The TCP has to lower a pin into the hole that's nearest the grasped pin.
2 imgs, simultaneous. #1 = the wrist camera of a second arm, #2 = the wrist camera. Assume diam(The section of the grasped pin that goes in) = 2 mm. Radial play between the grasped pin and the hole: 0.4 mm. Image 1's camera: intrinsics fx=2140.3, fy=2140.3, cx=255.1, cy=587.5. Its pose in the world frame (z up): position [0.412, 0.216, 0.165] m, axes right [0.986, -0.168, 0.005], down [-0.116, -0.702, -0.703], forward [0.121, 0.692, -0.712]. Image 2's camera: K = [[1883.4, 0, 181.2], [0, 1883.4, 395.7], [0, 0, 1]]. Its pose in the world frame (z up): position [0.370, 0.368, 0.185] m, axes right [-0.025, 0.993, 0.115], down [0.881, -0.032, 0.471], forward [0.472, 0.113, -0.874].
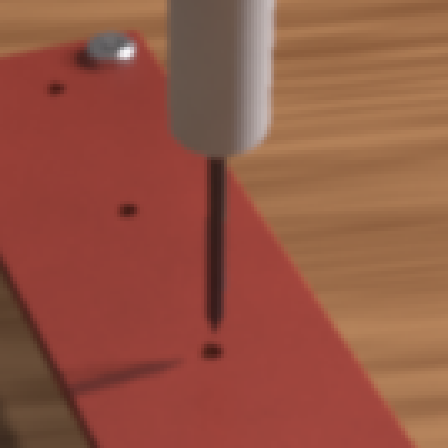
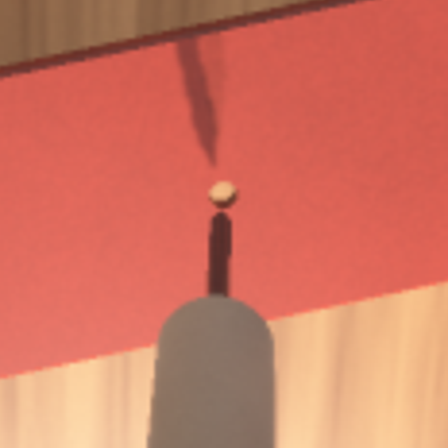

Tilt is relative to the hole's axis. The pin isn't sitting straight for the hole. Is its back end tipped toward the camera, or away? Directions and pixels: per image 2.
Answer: Toward
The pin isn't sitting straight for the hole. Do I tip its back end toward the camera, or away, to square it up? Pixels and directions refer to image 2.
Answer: Away
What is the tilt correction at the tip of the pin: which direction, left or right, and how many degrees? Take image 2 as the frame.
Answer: Left, 8°
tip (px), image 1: (214, 333)
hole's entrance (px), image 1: (210, 351)
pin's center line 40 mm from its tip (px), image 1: (219, 31)
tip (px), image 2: (221, 211)
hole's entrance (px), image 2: (223, 195)
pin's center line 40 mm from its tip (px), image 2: (213, 413)
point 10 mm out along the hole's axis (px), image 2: (238, 237)
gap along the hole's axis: 3 mm
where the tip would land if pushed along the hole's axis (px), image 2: (217, 199)
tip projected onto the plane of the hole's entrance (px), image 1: (214, 354)
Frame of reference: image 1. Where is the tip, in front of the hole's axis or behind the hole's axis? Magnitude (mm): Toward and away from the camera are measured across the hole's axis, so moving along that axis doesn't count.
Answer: in front, 1 mm
